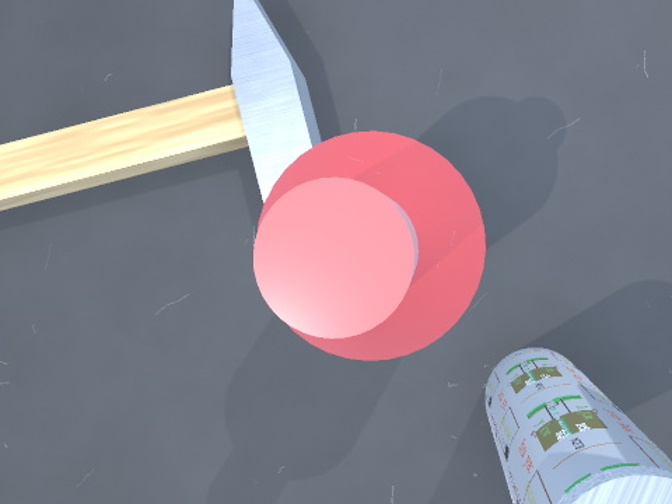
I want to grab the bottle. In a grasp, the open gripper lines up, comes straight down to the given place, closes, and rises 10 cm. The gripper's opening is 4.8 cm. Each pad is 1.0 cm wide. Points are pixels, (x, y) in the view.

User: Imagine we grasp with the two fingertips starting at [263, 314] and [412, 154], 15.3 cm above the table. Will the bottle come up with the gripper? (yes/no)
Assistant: yes
